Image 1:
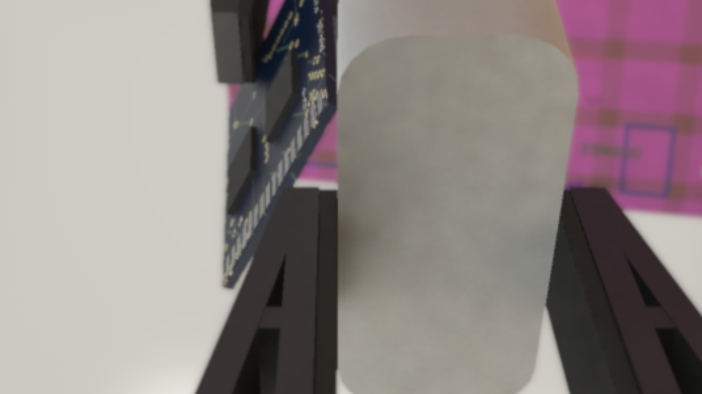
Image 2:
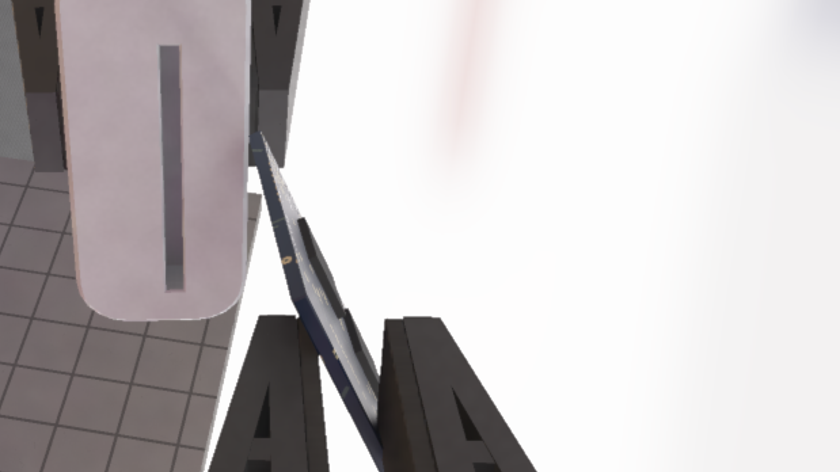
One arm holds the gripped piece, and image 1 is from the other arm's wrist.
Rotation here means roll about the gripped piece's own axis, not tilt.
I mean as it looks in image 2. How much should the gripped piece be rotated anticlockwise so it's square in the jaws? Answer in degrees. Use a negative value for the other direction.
-24

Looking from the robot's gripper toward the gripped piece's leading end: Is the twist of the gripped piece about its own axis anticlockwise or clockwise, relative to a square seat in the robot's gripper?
anticlockwise

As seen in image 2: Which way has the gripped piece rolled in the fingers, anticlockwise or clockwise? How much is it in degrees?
anticlockwise, 24°

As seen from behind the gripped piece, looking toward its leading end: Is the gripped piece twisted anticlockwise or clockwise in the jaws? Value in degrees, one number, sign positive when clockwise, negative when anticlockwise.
-24
